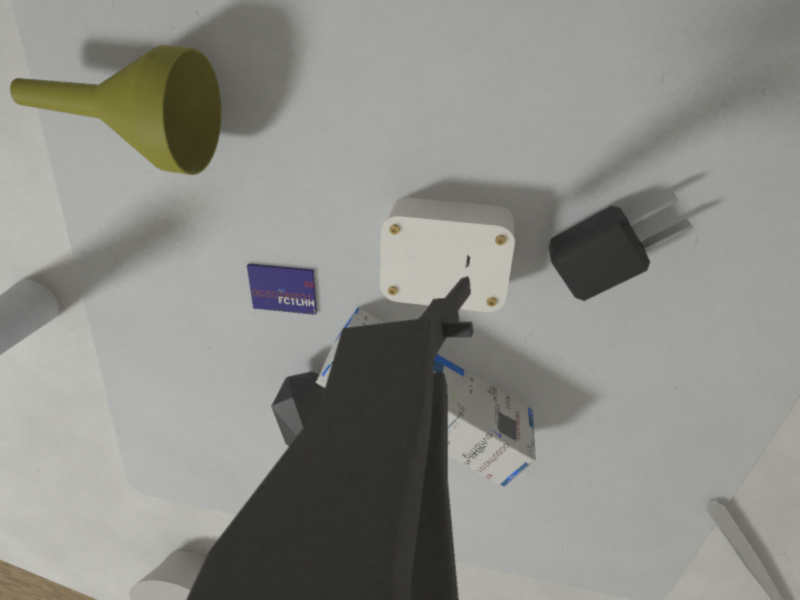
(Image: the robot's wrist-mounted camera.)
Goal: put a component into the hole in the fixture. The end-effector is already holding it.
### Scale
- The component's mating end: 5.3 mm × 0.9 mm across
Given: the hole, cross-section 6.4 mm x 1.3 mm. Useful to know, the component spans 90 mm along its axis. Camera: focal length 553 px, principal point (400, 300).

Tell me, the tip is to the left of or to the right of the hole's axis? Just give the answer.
Right
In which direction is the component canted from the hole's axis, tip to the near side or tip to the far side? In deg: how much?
9.4° to the far side
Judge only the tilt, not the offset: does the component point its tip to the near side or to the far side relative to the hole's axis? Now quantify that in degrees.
9.4° to the far side
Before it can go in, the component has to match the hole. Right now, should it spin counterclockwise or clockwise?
clockwise
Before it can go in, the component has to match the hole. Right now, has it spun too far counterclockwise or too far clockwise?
counterclockwise
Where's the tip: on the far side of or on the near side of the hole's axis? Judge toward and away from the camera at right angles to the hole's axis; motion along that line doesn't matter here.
Near side
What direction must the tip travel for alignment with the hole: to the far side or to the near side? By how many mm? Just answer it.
2.4 mm to the far side
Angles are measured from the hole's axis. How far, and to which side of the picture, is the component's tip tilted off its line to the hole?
12.0° to the right
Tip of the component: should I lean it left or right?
Left.
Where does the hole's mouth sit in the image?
(468, 261)
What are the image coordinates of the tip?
(469, 282)
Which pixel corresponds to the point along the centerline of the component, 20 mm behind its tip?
(454, 301)
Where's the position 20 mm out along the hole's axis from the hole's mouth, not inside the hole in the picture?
(465, 286)
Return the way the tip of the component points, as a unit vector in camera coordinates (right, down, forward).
[0.35, -0.34, 0.87]
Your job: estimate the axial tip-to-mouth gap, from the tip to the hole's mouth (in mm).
20.6
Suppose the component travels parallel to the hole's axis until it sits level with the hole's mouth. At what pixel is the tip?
(471, 256)
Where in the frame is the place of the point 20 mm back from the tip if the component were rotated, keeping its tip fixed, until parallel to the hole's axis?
(465, 311)
